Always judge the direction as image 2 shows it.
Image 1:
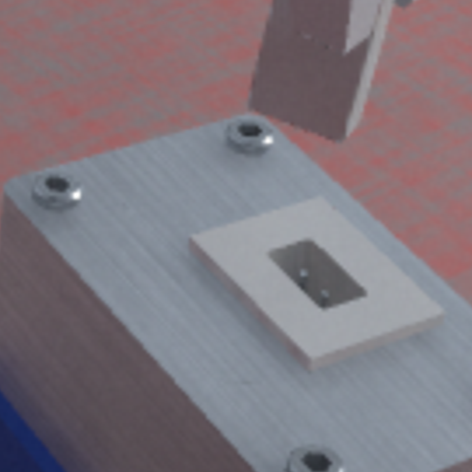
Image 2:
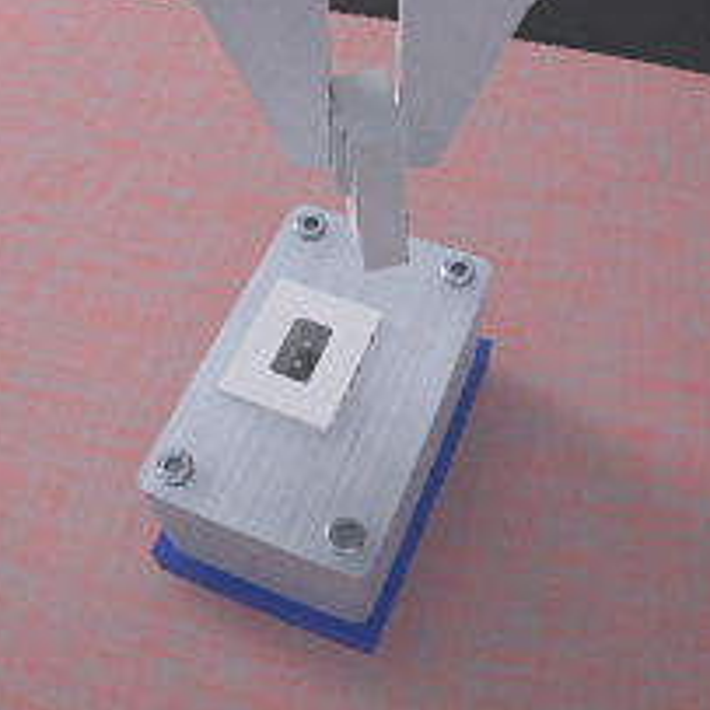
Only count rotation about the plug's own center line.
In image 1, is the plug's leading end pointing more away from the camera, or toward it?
away

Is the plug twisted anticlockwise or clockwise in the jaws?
anticlockwise
